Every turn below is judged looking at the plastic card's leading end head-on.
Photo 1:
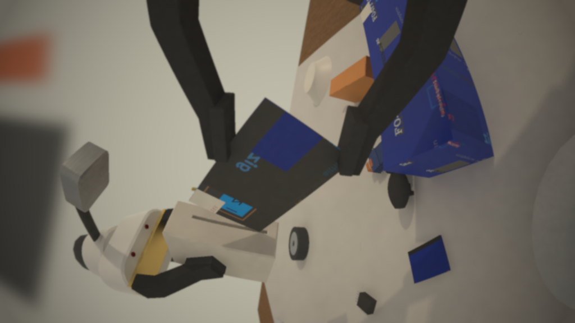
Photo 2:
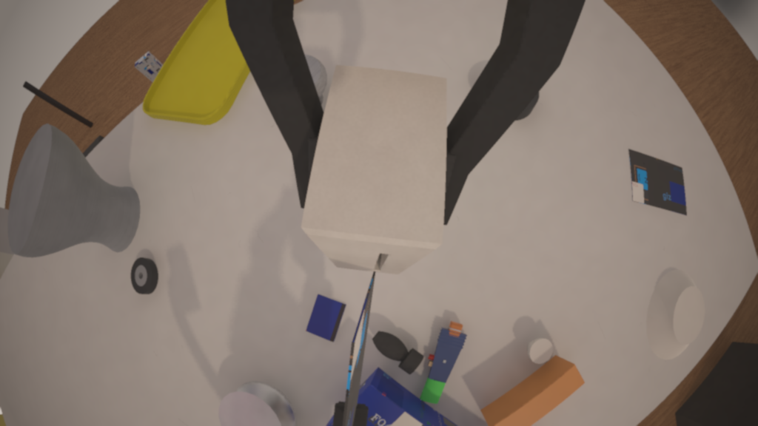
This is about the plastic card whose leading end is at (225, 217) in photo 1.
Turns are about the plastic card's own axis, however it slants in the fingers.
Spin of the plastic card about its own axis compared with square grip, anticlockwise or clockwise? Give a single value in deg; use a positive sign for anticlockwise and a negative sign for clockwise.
-4.5
